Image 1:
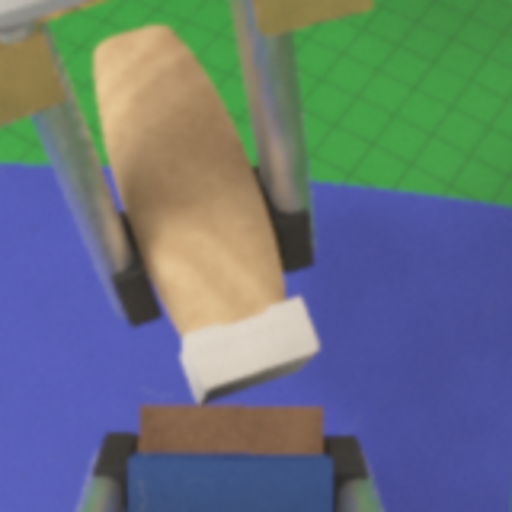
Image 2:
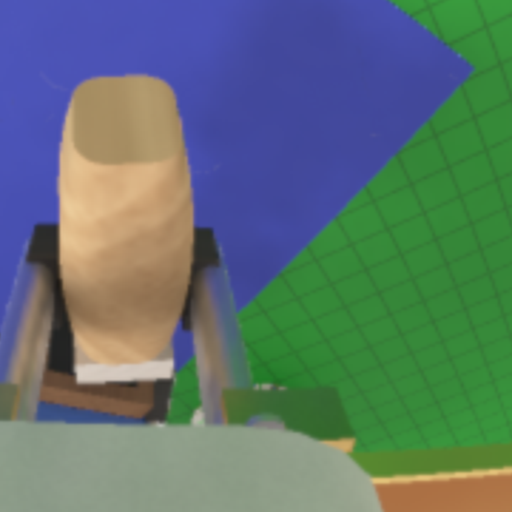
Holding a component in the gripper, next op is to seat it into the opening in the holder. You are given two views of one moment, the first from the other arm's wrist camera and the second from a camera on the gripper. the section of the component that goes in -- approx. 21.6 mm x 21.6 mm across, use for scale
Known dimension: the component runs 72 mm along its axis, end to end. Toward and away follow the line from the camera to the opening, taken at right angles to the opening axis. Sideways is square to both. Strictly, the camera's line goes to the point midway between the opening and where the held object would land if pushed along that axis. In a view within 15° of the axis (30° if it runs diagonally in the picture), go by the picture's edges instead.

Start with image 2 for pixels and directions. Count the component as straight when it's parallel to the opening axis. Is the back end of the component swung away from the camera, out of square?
No
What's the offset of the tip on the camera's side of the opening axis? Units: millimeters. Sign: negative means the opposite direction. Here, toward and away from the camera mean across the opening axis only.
1.0
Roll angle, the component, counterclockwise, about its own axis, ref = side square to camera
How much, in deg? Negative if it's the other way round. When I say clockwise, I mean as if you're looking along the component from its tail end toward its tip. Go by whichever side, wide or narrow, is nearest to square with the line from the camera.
5
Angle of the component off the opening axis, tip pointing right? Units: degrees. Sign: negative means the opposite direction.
17
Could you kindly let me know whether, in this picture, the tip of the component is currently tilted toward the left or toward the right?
The tip is tilted toward the right.
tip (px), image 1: [255, 379]
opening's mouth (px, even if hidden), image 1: [231, 416]
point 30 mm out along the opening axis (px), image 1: [232, 263]
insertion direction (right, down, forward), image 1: [-0.01, 1.00, -0.08]
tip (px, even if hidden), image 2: [121, 342]
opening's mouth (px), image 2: [95, 338]
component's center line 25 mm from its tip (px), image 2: [122, 283]
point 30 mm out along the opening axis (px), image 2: [141, 271]
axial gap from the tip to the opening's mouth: 6.4 mm
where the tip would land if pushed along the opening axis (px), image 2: [111, 354]
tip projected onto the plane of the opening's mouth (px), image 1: [255, 414]
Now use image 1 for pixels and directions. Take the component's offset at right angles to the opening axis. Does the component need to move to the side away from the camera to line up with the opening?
Yes
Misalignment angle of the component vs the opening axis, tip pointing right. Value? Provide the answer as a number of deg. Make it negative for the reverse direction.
20
